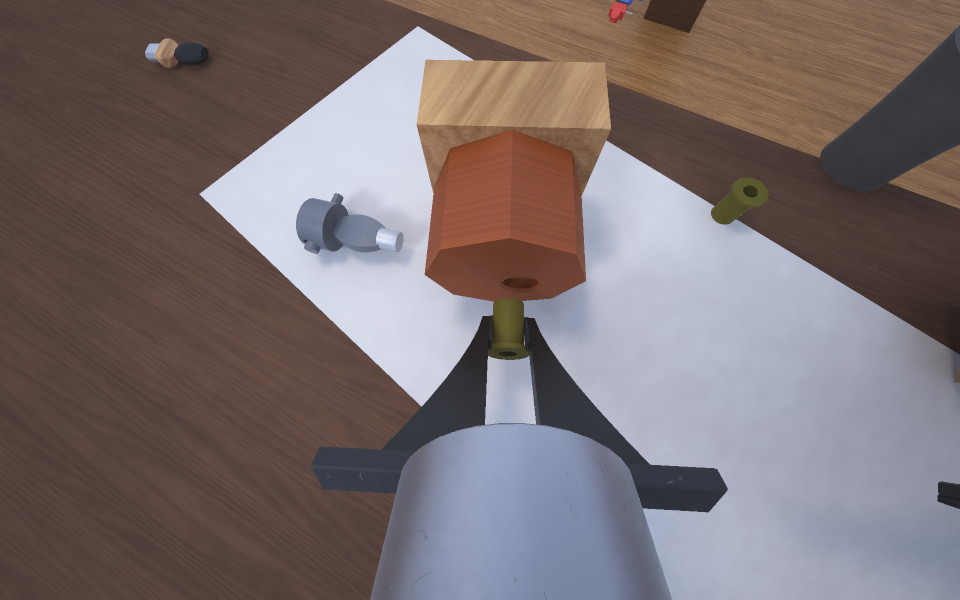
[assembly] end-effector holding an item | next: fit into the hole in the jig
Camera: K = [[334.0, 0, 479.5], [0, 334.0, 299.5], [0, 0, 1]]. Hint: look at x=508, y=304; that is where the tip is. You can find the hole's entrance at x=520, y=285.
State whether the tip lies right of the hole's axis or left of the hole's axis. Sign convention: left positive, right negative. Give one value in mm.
5.3

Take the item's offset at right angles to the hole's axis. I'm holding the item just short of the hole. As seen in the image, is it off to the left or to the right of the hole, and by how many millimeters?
To the left, 5.3 mm

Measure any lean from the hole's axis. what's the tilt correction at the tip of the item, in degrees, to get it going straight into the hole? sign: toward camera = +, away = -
+7°

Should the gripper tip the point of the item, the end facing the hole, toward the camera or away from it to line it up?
Toward the camera
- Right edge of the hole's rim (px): x=538, y=285
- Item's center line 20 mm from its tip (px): x=507, y=347
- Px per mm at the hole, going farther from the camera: 0.8
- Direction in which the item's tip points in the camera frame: [0.05, -0.90, 0.42]
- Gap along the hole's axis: 9.3 mm
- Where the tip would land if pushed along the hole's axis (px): x=508, y=284
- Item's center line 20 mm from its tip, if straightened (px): x=507, y=348
